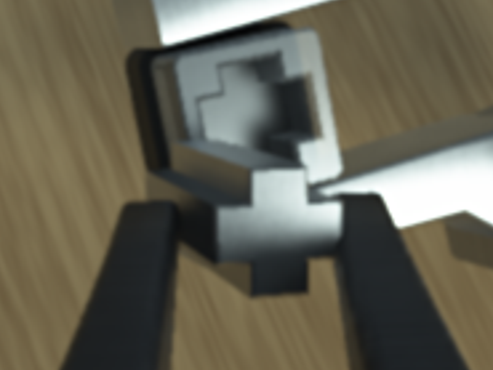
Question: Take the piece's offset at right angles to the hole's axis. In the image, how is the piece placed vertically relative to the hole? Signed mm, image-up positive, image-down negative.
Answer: -11.7 mm
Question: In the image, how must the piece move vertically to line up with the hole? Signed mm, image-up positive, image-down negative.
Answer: +11.7 mm
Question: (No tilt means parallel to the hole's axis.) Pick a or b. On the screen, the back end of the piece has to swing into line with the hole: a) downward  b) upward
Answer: b
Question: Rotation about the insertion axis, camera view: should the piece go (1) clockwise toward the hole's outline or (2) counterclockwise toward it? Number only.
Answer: 2
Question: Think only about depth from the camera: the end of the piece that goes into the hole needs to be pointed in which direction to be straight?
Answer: Toward the camera
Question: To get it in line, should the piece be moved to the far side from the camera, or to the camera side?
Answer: To the far side from the camera, 7.0 mm.
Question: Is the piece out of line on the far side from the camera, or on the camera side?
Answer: On the camera side, 7.0 mm.
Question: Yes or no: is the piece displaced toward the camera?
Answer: Yes
